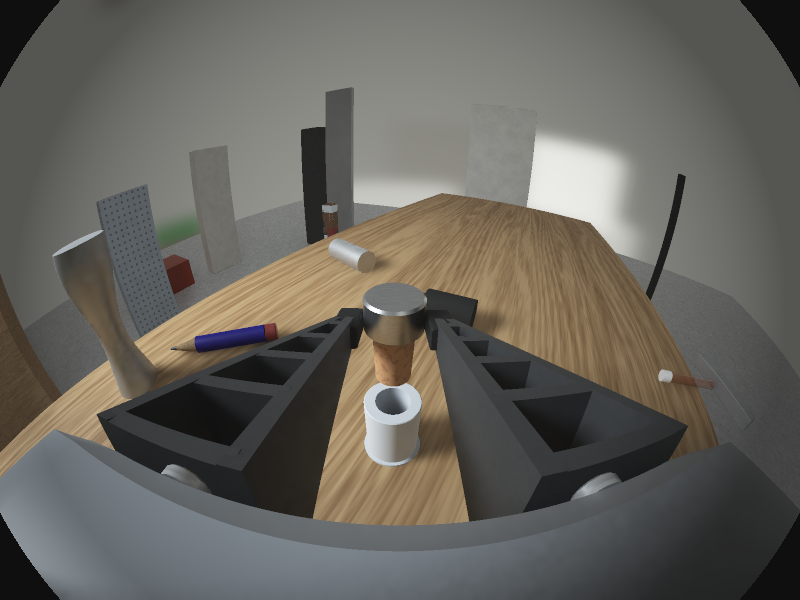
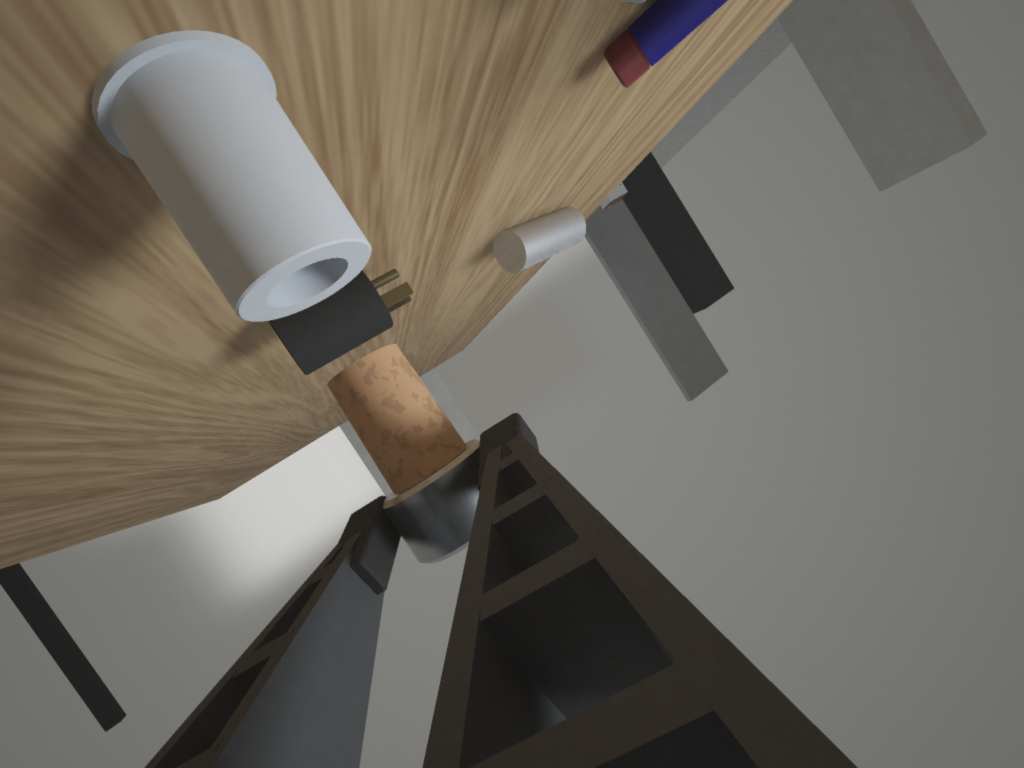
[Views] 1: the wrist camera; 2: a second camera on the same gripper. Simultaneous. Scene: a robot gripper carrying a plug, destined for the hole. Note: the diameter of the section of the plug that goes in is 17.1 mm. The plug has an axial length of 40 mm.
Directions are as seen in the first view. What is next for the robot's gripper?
It's lined up and straight, so slide it straight in.
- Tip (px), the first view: [393, 373]
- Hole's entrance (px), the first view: [392, 400]
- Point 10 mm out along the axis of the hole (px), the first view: [393, 387]
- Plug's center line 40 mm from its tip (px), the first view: [394, 296]
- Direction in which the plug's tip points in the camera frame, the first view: [-0.03, 0.86, 0.50]
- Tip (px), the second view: [362, 364]
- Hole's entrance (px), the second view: [308, 283]
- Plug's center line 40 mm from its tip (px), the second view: [469, 527]
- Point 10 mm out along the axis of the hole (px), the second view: [336, 325]
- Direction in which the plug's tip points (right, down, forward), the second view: [-0.54, -0.84, -0.04]
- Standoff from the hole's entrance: 19.6 mm
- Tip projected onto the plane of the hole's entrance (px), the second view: [308, 282]
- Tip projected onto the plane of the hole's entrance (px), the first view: [392, 401]

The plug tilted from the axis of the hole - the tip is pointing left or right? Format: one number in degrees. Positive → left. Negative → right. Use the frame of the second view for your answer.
0

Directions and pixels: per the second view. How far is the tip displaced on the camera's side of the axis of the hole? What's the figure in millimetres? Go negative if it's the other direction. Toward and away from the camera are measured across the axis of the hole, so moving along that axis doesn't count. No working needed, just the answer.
+0.2

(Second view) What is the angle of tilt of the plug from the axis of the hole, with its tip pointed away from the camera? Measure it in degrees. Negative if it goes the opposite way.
0
